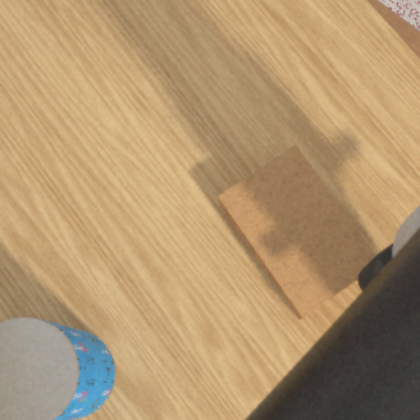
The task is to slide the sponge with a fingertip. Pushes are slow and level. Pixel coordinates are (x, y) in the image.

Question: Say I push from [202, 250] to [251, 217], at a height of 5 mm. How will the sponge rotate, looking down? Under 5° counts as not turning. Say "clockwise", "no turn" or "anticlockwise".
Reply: clockwise
